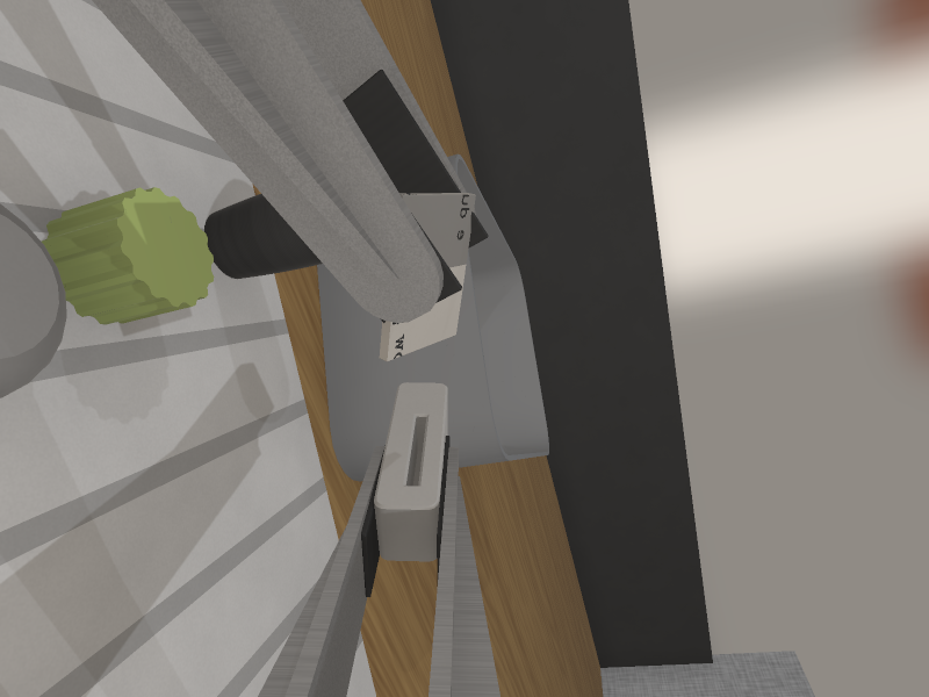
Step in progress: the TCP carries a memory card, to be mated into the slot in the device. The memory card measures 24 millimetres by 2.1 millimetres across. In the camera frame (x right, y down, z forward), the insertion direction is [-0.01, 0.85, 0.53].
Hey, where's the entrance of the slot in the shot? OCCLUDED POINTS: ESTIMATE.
[417, 446]
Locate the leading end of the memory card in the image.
[420, 346]
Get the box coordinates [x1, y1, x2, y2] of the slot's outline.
[405, 414, 426, 484]
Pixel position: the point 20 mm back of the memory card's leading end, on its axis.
[431, 255]
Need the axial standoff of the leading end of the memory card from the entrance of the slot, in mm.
30.2
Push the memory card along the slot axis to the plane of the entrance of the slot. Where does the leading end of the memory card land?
[424, 450]
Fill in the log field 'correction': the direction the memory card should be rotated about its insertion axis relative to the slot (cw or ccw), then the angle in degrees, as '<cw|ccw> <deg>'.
ccw 34
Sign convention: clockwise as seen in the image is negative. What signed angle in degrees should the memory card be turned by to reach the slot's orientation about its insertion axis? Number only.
34
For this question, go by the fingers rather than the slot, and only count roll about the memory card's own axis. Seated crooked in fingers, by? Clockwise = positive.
+22°
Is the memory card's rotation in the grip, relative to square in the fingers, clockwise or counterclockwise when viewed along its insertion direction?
Clockwise
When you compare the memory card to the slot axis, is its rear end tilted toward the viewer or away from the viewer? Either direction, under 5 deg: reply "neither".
Away
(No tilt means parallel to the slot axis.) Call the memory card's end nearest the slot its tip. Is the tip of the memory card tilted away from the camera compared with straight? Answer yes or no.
no
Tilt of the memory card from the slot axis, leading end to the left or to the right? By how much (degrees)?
8 deg left
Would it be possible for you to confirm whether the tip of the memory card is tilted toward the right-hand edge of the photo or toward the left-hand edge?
It is tilted toward the left-hand edge.
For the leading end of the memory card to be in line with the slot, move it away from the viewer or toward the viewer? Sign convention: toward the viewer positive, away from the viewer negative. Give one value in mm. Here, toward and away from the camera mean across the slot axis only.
-1.5
